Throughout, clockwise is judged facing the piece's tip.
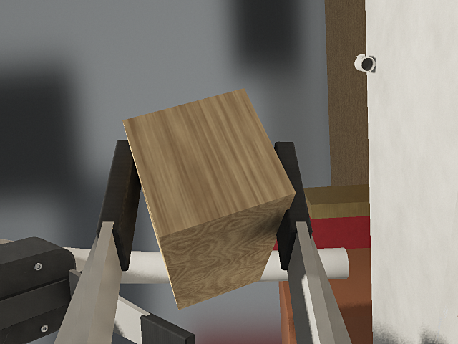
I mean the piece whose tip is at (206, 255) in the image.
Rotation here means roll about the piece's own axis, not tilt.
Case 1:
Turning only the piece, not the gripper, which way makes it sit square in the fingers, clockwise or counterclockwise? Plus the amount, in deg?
counterclockwise, 19°
